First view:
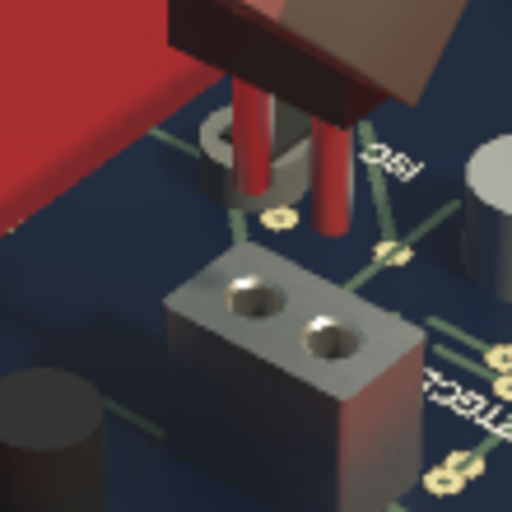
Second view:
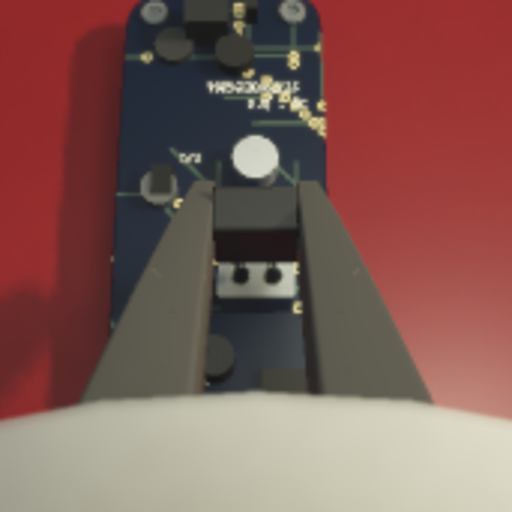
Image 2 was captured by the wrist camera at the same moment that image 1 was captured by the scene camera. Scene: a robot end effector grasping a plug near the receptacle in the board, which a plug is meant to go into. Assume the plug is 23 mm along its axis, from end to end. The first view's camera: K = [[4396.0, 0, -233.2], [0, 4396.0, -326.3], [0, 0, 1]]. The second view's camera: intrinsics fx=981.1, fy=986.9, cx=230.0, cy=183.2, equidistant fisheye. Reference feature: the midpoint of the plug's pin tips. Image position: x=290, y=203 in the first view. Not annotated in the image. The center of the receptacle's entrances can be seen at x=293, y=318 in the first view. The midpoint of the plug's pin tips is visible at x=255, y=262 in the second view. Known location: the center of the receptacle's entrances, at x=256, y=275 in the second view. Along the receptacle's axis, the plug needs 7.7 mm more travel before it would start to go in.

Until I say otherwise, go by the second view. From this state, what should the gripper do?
It's lined up and straight, so guide it straight in.
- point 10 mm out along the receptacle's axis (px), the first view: x=296, y=165
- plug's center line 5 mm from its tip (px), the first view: x=292, y=124
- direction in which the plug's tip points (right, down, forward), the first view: [0.05, 0.86, 0.52]
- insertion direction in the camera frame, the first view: [0.05, 0.86, 0.52]
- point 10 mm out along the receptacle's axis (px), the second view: x=256, y=255
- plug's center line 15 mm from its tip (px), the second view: x=255, y=229
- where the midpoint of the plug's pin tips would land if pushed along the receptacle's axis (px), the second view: x=255, y=277
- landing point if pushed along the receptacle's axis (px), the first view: x=288, y=321
